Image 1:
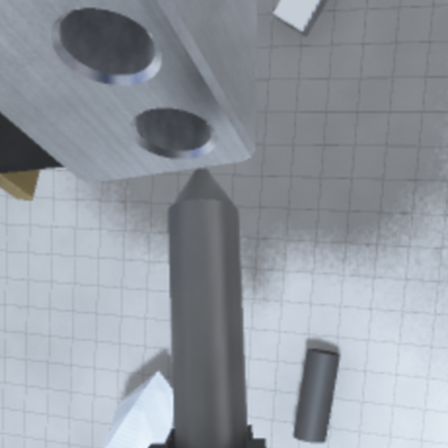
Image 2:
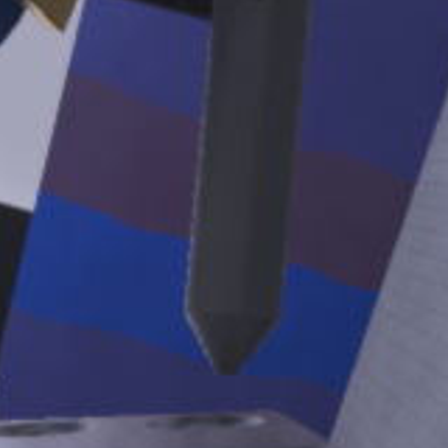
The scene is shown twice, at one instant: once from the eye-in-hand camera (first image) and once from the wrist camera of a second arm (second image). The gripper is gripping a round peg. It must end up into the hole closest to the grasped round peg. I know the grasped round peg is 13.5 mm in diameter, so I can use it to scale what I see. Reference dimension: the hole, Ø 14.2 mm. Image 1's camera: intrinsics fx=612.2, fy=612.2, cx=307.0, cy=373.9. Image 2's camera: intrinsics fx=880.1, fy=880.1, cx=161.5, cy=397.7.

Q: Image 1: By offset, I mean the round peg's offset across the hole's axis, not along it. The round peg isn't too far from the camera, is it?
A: Yes, it is.
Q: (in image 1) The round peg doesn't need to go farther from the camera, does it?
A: No, it doesn't.
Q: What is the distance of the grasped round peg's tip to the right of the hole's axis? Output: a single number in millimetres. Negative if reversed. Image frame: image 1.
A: 5.6
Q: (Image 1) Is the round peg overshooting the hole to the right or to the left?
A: right
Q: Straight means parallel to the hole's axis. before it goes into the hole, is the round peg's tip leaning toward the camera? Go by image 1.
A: yes
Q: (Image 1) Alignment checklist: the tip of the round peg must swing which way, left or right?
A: right
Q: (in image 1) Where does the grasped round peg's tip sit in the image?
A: (202, 171)
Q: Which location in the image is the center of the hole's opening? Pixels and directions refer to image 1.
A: (173, 135)
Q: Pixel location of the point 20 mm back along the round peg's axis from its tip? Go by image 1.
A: (205, 273)
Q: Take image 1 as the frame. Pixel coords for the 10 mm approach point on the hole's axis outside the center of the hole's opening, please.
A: (171, 183)
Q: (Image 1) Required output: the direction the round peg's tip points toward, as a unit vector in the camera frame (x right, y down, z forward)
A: [-0.05, -0.99, 0.09]
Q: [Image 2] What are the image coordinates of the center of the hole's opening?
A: (204, 422)
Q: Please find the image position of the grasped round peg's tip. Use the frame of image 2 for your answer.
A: (226, 374)
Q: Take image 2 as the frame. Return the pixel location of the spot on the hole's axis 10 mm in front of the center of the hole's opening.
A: (202, 348)
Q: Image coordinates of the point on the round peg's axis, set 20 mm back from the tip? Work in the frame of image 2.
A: (240, 231)
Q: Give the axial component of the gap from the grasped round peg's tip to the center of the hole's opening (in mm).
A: 6.2 mm
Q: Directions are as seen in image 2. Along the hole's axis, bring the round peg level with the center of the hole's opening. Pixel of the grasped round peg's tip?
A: (227, 417)
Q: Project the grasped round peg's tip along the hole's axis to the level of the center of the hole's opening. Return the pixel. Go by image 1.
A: (203, 142)
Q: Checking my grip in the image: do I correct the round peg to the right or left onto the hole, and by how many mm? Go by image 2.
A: Left, 3.2 mm
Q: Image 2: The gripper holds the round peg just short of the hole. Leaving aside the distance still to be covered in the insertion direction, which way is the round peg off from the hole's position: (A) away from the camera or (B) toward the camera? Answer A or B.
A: A
